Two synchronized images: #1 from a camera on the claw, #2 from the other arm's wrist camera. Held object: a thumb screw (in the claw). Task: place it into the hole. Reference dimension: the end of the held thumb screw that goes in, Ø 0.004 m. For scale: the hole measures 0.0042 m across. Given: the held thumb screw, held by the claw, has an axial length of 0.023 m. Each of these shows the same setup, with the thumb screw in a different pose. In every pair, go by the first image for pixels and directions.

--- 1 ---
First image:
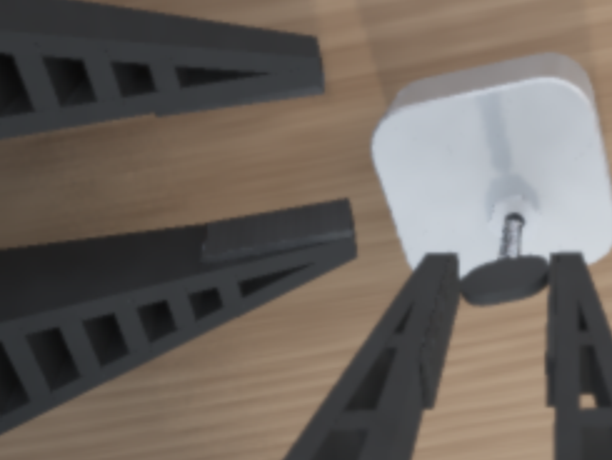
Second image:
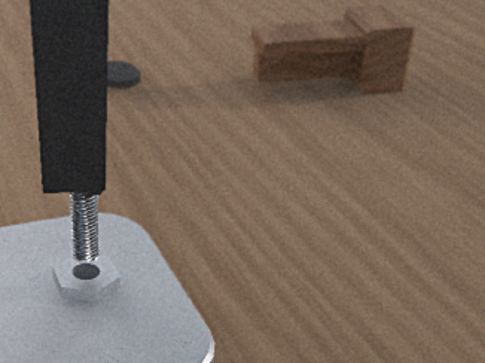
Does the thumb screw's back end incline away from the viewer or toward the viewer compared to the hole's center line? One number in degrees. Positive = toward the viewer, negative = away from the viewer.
0
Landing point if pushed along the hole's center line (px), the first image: (514, 222)

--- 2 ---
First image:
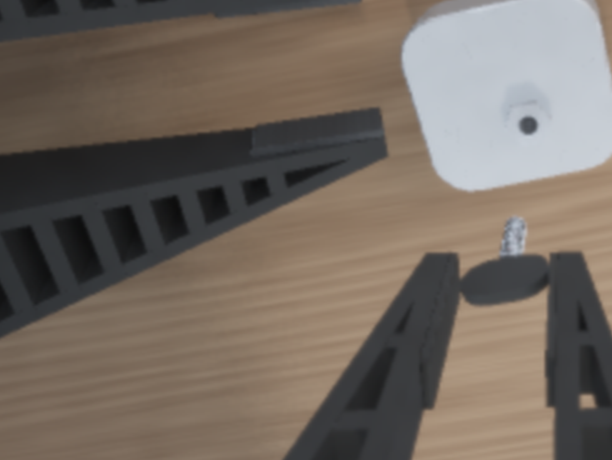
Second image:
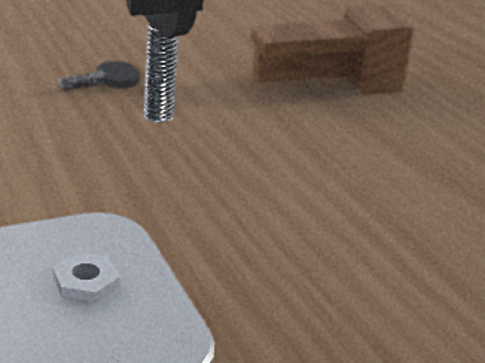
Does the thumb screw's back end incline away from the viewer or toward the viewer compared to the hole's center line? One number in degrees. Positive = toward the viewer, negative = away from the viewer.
-2
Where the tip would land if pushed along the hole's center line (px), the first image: (524, 169)

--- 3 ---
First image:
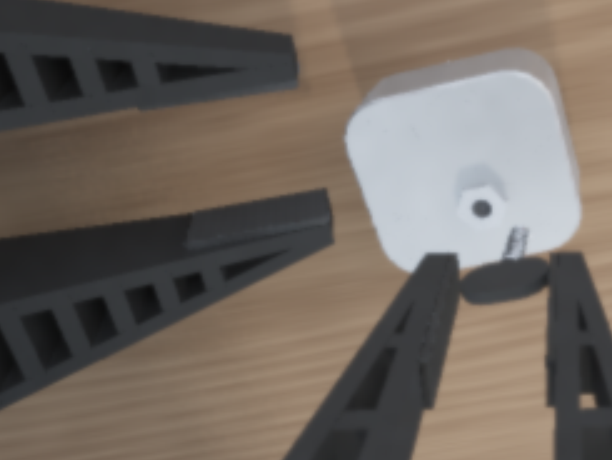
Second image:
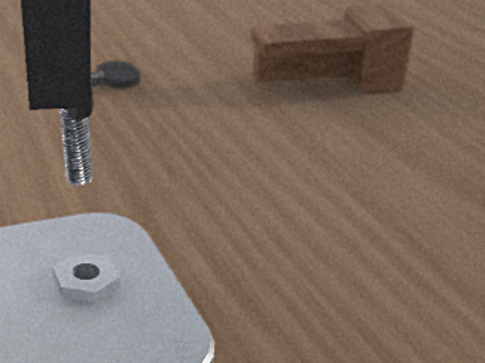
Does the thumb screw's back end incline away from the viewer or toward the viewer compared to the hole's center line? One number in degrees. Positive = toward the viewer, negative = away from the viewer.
2
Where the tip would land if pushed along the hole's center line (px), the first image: (523, 207)

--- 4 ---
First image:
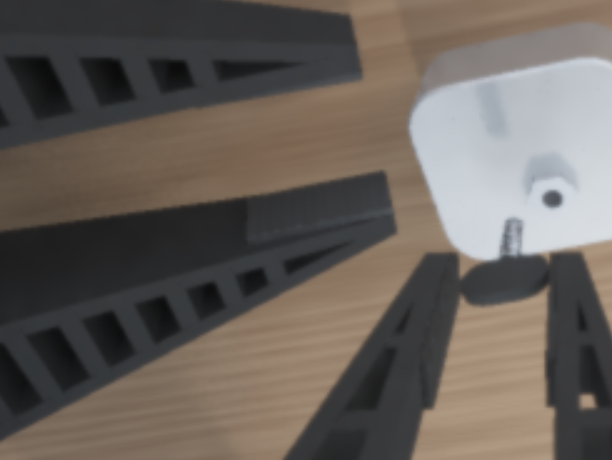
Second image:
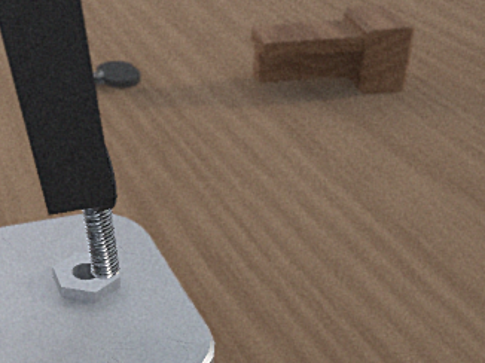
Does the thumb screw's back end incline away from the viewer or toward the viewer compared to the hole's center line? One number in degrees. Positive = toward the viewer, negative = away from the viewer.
6
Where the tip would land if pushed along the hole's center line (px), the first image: (516, 209)

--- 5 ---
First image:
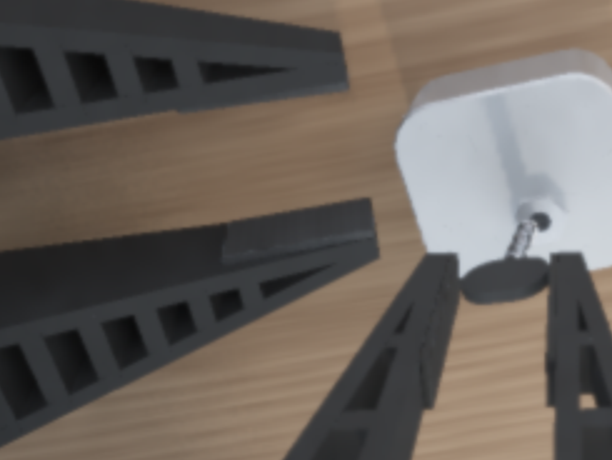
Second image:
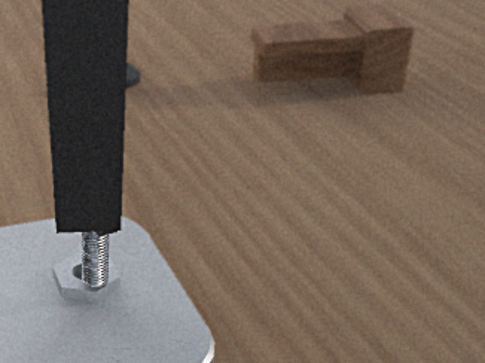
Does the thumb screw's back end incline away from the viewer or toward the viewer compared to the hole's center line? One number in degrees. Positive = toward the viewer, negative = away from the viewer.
-2
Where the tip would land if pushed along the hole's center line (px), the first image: (528, 227)

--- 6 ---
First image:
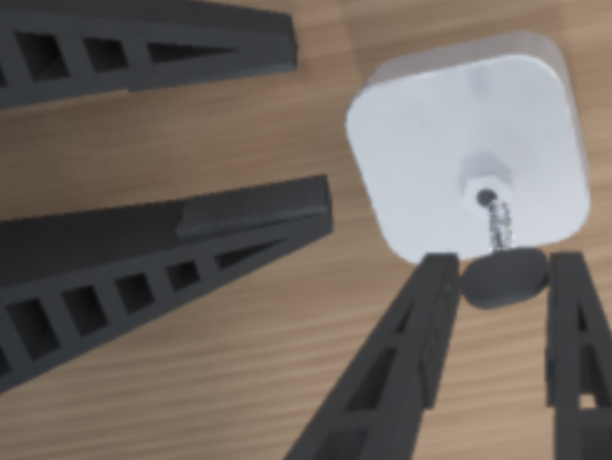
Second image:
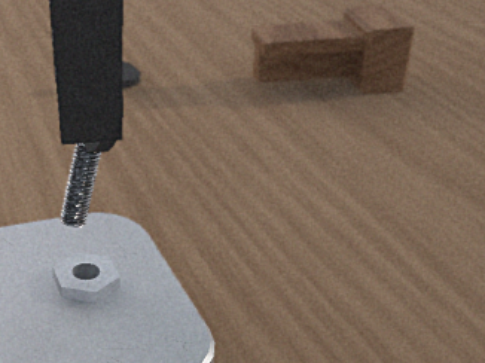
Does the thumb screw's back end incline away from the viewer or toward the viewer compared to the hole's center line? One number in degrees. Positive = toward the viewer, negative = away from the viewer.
-11
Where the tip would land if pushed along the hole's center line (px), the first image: (501, 190)
